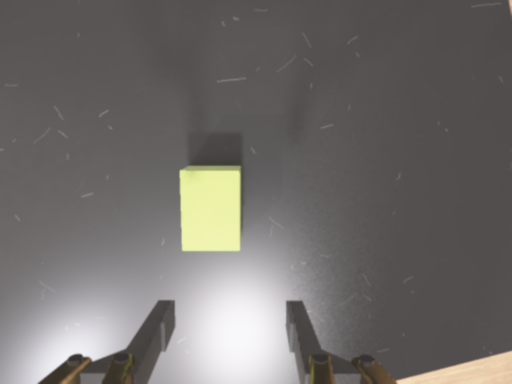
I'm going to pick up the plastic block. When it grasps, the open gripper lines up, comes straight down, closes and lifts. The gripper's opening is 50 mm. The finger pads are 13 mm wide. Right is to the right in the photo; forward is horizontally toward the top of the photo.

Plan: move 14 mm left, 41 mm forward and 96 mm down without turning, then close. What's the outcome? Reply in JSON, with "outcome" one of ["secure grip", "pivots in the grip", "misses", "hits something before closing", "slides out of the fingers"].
{"outcome": "secure grip"}

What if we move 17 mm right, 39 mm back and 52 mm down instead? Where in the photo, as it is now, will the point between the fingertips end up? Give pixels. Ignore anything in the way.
[264, 332]

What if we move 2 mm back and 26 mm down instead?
[233, 291]

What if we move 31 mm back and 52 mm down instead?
[236, 320]

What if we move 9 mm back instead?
[230, 332]

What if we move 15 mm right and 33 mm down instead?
[263, 283]

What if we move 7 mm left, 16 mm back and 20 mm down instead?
[218, 323]

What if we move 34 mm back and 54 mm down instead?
[236, 323]
